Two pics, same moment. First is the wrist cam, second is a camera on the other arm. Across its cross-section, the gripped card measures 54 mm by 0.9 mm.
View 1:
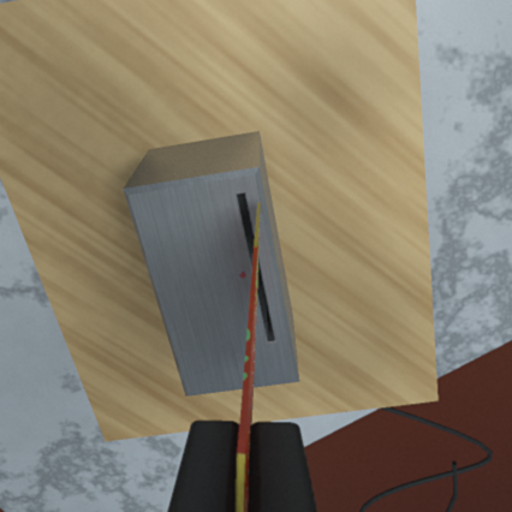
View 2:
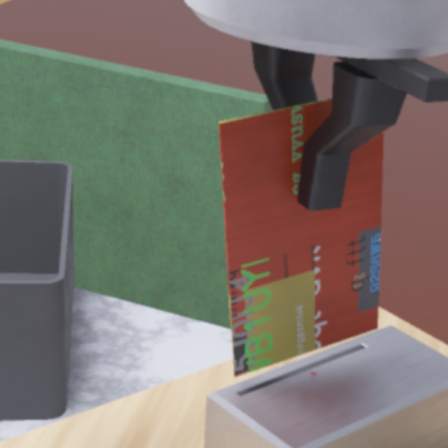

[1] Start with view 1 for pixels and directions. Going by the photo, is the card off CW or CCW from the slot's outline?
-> It's off 12° CW.

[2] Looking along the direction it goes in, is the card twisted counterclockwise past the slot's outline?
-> No.

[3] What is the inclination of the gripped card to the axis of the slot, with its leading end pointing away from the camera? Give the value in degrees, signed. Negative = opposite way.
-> +7

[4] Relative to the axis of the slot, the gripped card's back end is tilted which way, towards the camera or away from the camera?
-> towards

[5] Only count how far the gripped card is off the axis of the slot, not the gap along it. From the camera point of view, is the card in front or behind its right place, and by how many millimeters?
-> Behind, 0.7 mm

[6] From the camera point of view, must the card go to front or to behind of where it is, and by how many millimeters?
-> To front, 0.7 mm

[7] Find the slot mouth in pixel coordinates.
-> (256, 272)

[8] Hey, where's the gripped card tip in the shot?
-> (256, 286)

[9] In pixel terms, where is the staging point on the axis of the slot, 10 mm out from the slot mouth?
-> (256, 292)

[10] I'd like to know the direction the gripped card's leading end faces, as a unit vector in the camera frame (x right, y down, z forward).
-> [0.03, -0.22, 0.97]

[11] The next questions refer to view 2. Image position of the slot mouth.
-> (304, 368)

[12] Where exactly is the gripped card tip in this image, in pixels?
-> (308, 352)

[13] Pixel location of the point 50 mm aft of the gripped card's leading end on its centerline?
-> (306, 216)

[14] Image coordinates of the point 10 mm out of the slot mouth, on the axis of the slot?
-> (307, 341)

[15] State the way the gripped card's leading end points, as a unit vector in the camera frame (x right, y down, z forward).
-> [-0.02, 0.85, 0.52]

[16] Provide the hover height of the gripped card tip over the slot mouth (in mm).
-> 6.0 mm

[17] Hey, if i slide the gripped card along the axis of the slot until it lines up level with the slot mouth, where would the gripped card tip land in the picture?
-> (306, 367)

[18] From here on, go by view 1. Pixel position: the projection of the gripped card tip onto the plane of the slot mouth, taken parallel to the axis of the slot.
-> (256, 274)

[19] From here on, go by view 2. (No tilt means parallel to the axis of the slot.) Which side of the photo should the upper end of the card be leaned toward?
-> The right.

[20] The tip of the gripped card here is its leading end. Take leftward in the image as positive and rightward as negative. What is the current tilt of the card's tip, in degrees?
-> -5°
